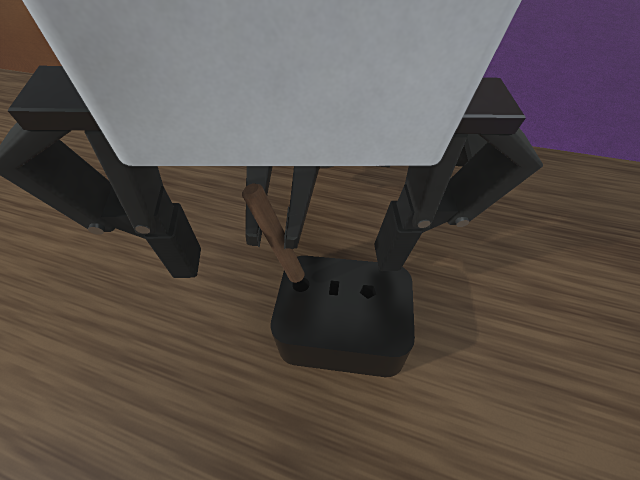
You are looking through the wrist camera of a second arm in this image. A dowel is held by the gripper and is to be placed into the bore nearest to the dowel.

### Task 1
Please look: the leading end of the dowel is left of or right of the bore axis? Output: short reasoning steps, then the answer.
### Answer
Bottom at (297,276), bore at (300,284)
Gap along the axis ≈ 7.4 mm
Pushed straight in, it lands at (298,284)
Its miss has a component of 2.3 px left
Scale that way ≈ 1.97 px/mm
Offset = 2.3 / 1.97 = 1.2 mm
Answer: Left
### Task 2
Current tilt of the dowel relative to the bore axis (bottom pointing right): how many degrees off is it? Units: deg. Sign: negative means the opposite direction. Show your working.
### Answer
Bottom at (297,276)
50 mm back along its center line: (259,204)
If it were straight, that would be at (284,202)
The difference has a component of 25.8 px left
At about 2.7 px/mm, that's 25.8 / 2.7 = 9.6 mm
Its tail end leans asin(9.6 / 50) = 11° that way, so its bottom points right
Answer: 11
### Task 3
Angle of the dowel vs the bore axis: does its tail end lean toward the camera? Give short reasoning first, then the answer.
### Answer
Bottom at (297,276)
50 mm back along its center line: (259,204)
If it were straight, that would be at (284,202)
The difference has a component of 3.8 px away from the camera
At about 1.84 px/mm, that's 3.8 / 1.84 = 2.1 mm
Its tail end leans asin(2.1 / 50) = 2° that way, so its bottom points toward the camera
Answer: No
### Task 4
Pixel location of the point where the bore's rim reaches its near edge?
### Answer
(302,291)
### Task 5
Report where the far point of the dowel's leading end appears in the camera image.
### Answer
(296,272)
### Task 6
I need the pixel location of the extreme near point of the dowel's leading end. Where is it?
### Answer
(298,281)
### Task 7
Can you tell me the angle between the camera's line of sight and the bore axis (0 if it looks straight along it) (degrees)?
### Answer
32°
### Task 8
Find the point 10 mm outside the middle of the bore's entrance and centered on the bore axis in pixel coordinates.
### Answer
(299,273)
